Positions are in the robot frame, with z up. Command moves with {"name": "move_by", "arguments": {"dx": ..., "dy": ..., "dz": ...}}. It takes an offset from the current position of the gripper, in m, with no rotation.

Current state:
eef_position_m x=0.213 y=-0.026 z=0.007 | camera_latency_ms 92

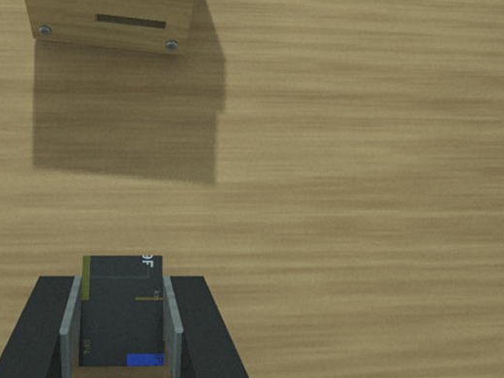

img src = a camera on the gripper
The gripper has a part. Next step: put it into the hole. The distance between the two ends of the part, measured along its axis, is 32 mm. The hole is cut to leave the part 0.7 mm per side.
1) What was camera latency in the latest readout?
92 ms
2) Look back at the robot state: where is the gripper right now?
x=0.213 y=-0.026 z=0.007
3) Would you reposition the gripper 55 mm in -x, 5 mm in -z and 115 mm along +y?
{"name": "move_by", "arguments": {"dx": -0.055, "dy": 0.115, "dz": -0.005}}
